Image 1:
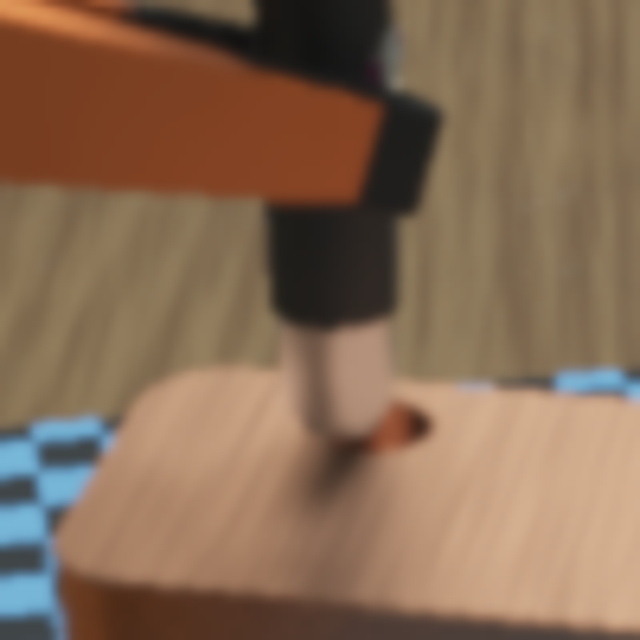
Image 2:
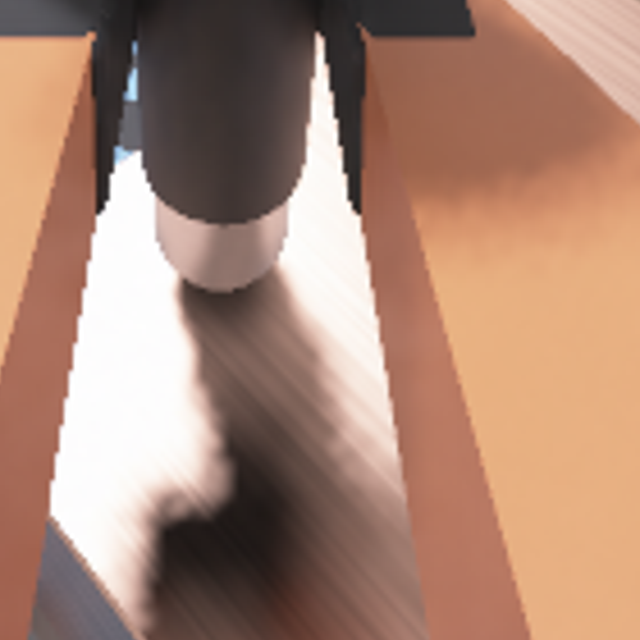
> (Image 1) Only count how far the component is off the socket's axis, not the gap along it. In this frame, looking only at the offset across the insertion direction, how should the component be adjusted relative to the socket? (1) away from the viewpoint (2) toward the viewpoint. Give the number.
1
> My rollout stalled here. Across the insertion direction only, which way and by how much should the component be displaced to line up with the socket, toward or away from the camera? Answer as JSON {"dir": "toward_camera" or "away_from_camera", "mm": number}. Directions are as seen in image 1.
{"dir": "away_from_camera", "mm": 3}
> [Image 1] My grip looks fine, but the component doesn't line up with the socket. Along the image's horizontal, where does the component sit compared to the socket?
To the left of it.
